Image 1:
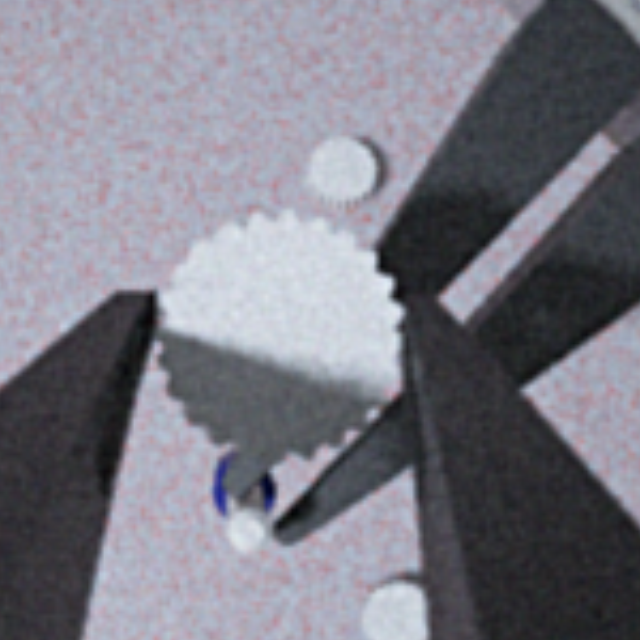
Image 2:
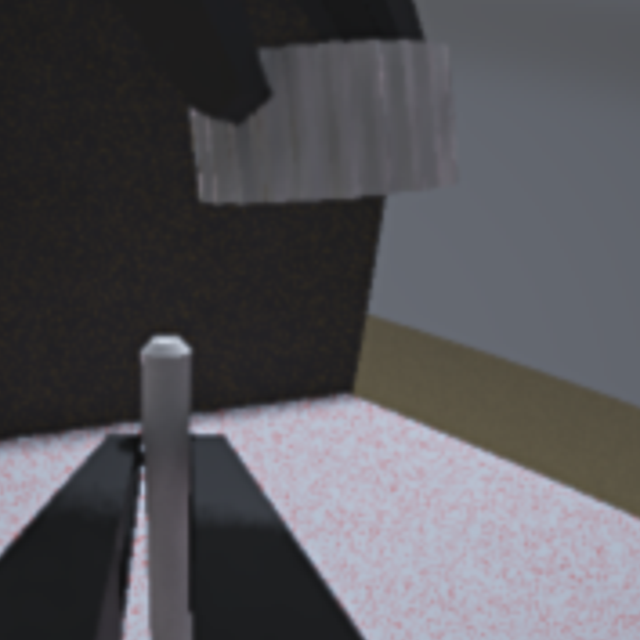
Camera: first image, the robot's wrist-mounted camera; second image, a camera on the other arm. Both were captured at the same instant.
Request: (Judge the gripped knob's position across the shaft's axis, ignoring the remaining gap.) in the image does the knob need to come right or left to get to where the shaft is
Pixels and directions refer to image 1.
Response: left
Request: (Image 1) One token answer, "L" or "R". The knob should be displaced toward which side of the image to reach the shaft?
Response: L
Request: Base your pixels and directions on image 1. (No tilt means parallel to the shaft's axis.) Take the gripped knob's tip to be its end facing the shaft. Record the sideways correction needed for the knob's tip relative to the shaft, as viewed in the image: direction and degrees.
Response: Right, 6°
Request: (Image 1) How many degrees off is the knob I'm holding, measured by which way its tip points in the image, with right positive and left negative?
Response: -6°
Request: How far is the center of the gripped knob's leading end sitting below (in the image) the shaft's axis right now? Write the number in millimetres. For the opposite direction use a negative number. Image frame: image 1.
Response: -29.6
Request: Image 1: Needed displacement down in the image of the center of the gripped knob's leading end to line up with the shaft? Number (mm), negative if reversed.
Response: +29.6
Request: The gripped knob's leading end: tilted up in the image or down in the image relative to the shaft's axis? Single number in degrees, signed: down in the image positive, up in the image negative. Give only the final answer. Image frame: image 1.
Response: -3
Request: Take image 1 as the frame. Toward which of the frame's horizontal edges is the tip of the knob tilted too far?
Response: Toward the top edge
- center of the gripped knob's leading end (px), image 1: (264, 338)
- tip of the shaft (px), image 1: (251, 532)
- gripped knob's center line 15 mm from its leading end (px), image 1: (282, 337)
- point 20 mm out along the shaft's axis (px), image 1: (254, 552)
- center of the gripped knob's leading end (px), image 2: (329, 187)
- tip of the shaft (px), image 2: (165, 340)
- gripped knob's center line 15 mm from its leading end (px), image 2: (317, 61)
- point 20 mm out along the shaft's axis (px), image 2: (164, 204)
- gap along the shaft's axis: 23.4 mm
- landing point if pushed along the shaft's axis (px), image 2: (323, 379)
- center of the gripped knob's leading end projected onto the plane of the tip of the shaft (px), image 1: (259, 347)
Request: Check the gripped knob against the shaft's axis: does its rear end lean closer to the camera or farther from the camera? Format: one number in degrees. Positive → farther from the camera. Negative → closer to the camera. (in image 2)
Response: -2
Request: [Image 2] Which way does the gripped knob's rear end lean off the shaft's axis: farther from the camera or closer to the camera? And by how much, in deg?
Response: closer, 2°
